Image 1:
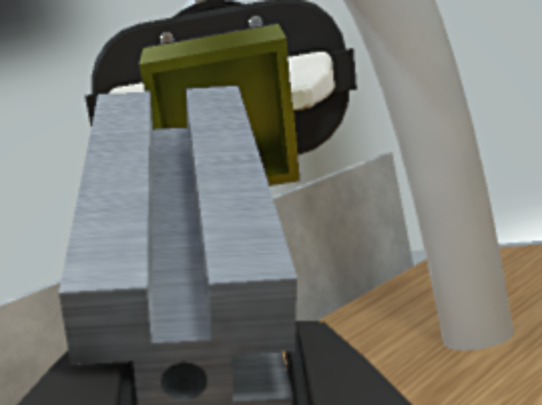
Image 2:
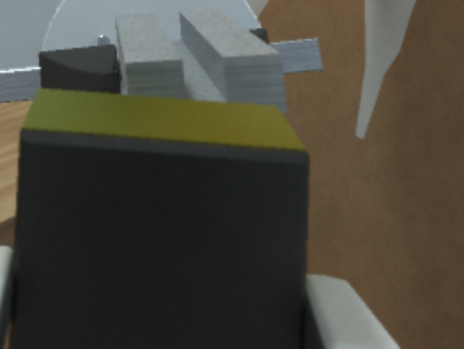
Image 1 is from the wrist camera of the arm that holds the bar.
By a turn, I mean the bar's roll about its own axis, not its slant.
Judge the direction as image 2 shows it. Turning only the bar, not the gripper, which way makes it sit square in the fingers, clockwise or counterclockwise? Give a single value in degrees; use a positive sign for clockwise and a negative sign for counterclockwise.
-2.8

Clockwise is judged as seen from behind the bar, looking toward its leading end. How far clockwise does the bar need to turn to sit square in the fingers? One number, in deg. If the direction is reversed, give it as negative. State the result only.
2.8
